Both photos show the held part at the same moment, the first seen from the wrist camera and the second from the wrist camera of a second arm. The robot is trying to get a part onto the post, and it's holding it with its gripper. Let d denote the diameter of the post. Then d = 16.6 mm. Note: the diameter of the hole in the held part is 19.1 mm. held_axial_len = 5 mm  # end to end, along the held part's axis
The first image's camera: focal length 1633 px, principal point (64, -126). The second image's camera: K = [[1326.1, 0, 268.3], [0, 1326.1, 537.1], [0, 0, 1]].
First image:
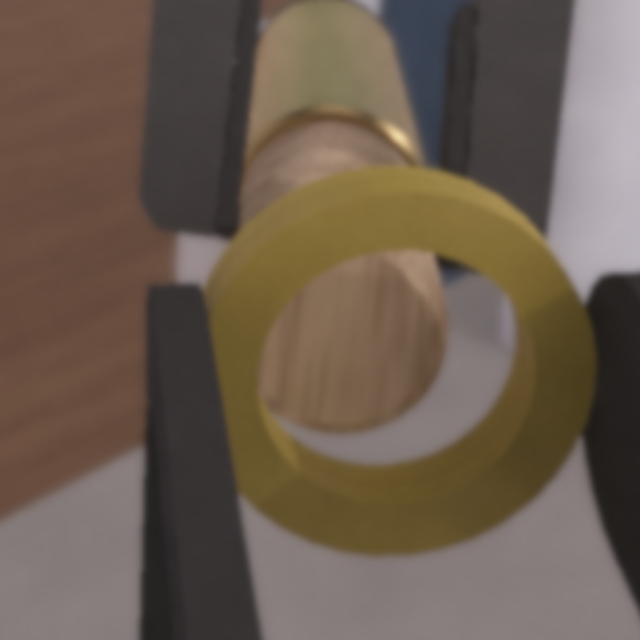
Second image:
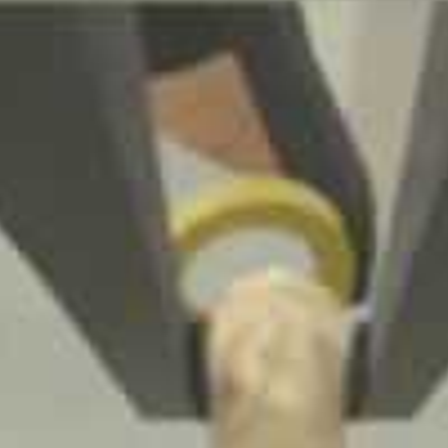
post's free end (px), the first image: (335, 333)
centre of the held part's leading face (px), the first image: (382, 344)
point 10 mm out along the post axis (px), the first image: (337, 385)
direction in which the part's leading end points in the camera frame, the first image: [-0.01, -0.21, 0.98]
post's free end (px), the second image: (276, 307)
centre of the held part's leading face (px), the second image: (252, 286)
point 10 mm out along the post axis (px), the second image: (276, 252)
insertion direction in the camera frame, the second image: [0.00, 0.85, -0.53]
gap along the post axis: 3 mm
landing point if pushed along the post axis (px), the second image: (252, 303)
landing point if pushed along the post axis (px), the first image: (380, 329)
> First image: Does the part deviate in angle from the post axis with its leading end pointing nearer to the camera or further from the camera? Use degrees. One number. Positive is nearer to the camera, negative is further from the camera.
9
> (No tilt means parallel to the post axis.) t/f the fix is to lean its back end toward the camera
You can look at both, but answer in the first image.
true
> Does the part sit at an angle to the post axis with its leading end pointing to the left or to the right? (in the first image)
left
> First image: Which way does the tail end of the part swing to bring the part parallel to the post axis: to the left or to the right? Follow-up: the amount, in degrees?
8° left
